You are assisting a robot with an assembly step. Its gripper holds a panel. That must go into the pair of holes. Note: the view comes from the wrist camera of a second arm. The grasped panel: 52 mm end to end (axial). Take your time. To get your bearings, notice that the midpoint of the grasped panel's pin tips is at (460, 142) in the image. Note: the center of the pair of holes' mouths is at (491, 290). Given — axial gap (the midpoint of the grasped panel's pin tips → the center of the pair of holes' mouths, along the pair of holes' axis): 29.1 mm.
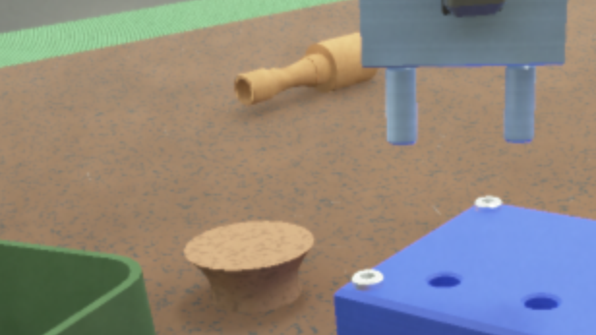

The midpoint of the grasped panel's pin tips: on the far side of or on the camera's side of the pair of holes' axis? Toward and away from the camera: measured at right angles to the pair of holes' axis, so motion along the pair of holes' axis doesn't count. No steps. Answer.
Far side
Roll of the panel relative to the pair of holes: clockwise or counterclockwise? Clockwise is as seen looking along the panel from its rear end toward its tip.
Counterclockwise
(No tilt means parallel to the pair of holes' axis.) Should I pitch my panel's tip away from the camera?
Yes.
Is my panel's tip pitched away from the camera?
No.
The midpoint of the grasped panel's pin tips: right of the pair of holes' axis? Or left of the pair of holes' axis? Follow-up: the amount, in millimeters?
Left, 6.2 mm
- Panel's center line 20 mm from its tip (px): (461, 33)
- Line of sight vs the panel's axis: 83°
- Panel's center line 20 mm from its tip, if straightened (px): (458, 35)
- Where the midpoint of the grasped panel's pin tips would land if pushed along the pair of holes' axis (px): (462, 277)
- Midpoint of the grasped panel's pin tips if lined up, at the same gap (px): (492, 151)
